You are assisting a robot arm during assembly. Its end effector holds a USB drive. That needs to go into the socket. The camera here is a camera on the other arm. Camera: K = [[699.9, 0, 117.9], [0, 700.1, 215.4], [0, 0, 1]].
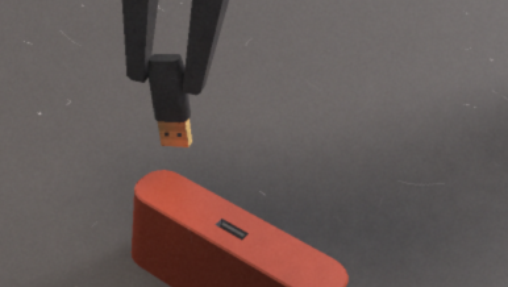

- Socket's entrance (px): (231, 229)
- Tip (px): (176, 144)
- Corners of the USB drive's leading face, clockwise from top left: (164, 140), (192, 141), (188, 147), (160, 146)
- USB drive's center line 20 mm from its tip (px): (170, 99)
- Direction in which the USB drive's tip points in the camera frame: [0.17, 0.80, 0.58]
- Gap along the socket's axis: 8 mm
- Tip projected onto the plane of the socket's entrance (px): (174, 159)
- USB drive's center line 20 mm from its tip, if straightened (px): (180, 102)

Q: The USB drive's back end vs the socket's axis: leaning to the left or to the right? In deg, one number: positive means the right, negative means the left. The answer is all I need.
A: -12

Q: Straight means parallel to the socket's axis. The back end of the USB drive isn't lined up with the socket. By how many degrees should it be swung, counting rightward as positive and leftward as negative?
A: +12°

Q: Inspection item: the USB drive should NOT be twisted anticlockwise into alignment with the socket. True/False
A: True

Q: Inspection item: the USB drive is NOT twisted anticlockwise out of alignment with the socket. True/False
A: False

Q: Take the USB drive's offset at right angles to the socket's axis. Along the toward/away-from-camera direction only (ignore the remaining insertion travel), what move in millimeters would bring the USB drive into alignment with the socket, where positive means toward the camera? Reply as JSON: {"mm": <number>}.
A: {"mm": 36}

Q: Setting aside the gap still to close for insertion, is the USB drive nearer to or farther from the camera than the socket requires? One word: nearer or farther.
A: farther

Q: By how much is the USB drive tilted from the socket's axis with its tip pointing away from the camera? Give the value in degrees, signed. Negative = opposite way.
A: -6

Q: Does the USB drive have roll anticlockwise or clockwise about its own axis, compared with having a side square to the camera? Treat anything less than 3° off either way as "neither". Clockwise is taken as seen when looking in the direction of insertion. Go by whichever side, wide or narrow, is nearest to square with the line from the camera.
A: Clockwise

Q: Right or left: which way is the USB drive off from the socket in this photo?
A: It's off to the left.
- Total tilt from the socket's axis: 13°
